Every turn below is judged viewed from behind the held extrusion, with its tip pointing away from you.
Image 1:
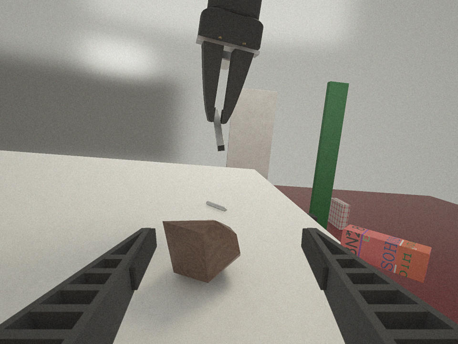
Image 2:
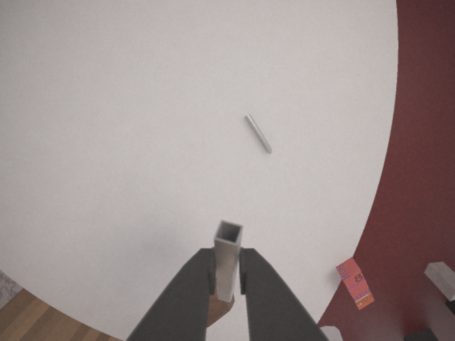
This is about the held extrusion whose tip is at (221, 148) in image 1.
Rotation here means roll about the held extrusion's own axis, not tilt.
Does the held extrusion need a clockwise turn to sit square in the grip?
No

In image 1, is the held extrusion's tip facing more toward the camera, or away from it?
Toward
